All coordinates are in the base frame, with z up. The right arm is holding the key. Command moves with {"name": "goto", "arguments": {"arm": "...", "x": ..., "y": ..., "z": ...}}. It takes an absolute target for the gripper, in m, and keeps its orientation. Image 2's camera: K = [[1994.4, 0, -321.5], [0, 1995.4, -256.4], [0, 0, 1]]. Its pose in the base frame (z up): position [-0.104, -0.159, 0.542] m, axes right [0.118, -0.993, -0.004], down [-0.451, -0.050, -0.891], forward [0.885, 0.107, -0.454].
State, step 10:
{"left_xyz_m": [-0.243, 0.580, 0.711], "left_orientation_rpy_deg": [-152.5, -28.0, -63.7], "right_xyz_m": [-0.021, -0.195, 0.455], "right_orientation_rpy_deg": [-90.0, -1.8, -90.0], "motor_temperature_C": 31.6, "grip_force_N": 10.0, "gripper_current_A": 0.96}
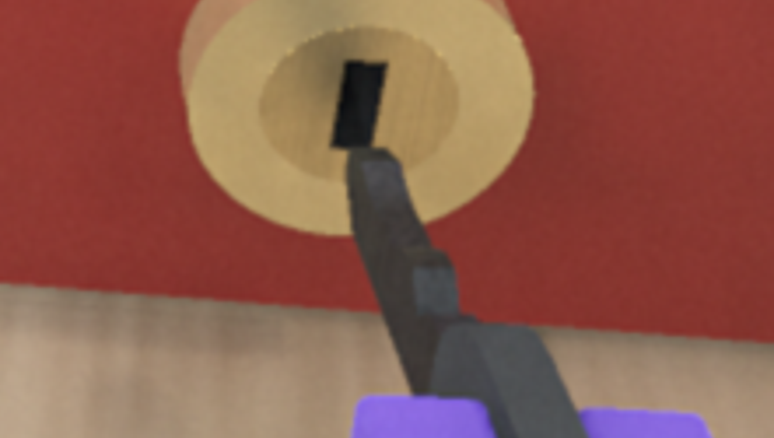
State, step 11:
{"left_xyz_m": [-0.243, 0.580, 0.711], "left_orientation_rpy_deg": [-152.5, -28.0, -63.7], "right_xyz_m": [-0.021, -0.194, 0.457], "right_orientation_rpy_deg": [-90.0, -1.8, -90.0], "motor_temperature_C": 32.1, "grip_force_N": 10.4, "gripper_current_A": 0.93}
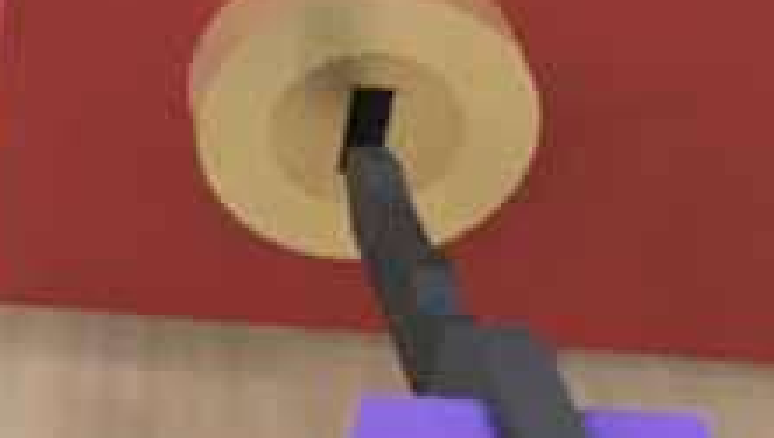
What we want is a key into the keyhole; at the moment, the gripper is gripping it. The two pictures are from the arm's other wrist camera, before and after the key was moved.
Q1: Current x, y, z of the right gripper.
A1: [-0.021, -0.194, 0.457]
